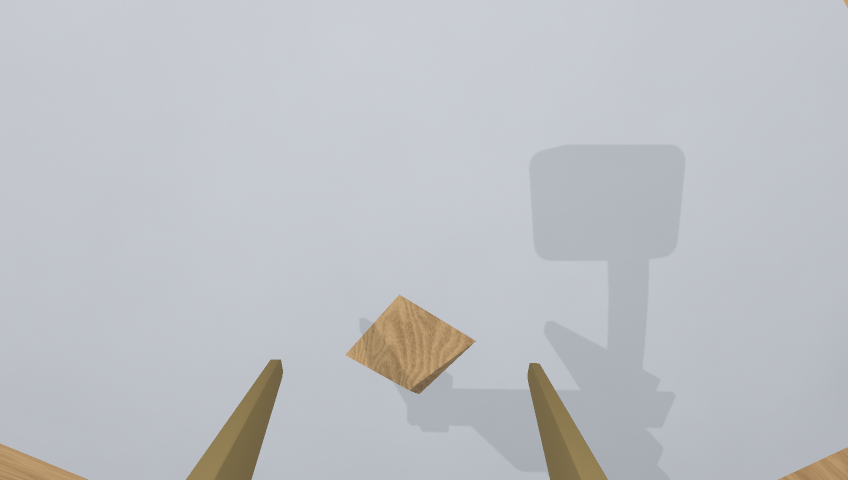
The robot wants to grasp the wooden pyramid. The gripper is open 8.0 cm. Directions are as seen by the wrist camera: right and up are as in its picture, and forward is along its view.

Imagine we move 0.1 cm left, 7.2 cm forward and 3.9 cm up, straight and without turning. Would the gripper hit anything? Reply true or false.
true
